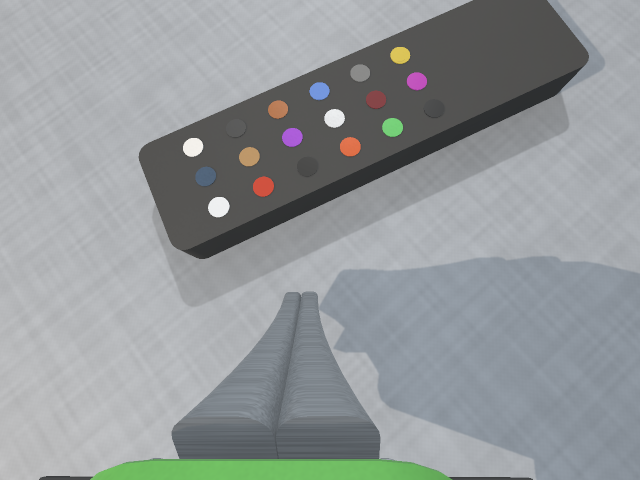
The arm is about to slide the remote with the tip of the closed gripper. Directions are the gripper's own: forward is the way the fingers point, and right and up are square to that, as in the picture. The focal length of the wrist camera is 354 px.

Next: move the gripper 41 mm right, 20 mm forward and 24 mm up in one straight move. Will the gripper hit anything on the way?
No

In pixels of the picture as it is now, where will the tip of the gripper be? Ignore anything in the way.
[426, 209]

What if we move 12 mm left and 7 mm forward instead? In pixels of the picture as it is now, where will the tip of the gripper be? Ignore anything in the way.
[267, 295]
